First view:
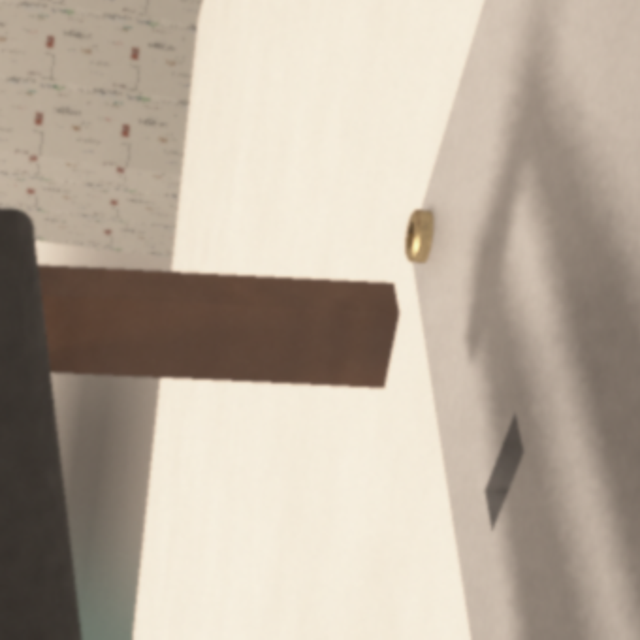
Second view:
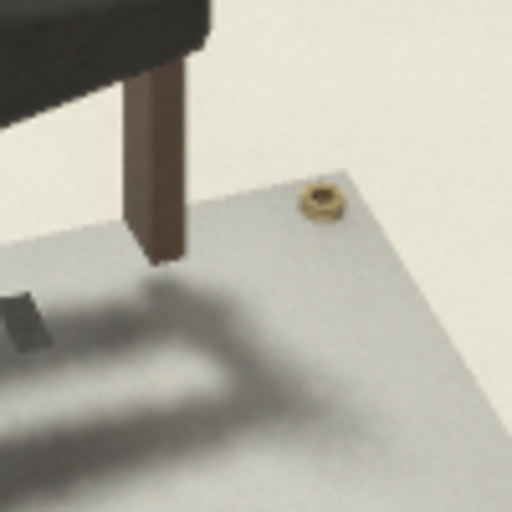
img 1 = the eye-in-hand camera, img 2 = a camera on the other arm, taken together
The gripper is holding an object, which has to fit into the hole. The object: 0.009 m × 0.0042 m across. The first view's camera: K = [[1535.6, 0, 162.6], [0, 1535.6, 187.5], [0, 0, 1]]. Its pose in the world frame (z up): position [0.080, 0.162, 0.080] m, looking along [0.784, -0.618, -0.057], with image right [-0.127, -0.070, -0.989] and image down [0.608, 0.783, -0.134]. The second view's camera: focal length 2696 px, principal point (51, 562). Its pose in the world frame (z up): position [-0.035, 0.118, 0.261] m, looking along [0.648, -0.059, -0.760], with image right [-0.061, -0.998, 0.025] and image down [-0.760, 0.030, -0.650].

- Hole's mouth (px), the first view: (503, 472)
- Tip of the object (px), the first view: (389, 335)
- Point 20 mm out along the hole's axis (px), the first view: (259, 441)
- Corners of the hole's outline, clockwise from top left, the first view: (515, 411), (524, 452), (492, 532), (484, 490)
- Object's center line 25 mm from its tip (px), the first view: (109, 322)
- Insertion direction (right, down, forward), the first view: [0.99, 0.13, 0.06]
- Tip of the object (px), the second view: (154, 239)
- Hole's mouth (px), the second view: (23, 322)
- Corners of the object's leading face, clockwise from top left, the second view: (123, 220), (157, 212), (185, 257), (151, 266)
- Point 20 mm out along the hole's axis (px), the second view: (26, 192)
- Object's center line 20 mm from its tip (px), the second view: (153, 96)
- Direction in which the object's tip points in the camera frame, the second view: [0.03, 0.70, 0.72]
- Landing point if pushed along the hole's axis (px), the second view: (150, 287)
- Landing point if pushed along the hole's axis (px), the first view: (474, 347)
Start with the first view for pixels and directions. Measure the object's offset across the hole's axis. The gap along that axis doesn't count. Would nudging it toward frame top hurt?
Yes
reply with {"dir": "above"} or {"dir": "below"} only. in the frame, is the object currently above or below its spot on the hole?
{"dir": "above"}
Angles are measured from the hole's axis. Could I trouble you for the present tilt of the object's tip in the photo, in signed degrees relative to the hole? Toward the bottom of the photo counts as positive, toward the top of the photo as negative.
-4.5°
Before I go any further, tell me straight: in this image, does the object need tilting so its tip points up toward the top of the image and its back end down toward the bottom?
No
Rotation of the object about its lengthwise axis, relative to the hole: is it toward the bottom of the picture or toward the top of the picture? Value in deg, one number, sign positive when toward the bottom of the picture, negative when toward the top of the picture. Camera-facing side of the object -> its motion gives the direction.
-0.4
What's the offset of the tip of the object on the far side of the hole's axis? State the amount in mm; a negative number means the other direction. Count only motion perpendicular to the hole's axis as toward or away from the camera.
12.5
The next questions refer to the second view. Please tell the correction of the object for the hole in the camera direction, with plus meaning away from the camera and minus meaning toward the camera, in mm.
-6.8 mm
